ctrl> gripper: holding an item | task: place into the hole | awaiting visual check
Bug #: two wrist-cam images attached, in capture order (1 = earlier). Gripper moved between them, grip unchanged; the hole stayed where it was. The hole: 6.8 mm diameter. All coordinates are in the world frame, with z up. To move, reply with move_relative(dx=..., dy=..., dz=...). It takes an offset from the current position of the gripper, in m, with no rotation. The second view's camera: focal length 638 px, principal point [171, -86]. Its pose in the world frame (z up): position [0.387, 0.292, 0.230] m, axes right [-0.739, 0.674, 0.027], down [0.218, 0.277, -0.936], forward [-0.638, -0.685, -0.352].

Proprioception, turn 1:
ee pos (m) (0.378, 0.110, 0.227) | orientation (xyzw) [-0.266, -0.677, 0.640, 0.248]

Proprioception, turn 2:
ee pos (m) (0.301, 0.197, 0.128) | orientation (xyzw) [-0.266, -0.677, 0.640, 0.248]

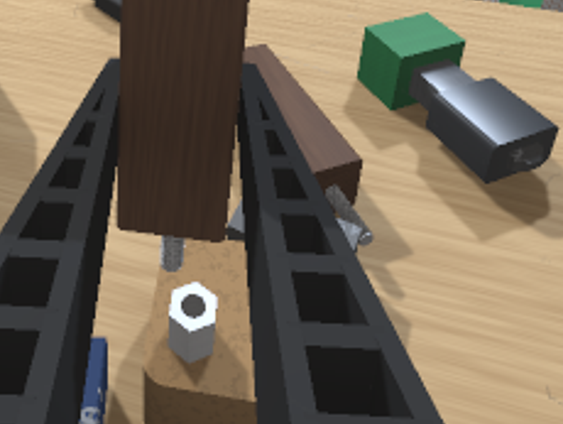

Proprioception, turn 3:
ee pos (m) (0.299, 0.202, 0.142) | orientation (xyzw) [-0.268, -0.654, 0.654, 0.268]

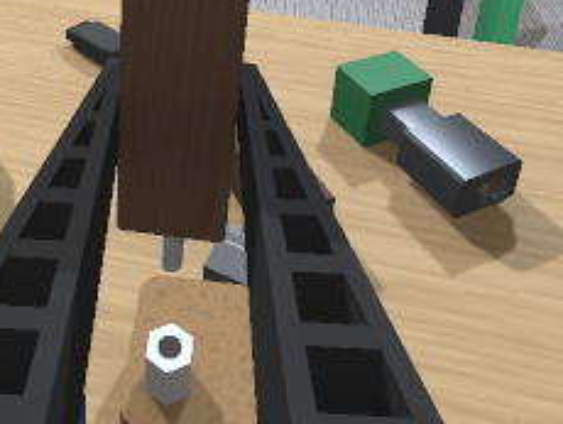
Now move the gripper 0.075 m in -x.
move_relative(dx=-0.075, dy=0.000, dz=0.000)
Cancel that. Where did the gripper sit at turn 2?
(0.301, 0.197, 0.128)
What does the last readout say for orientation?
[-0.268, -0.654, 0.654, 0.268]
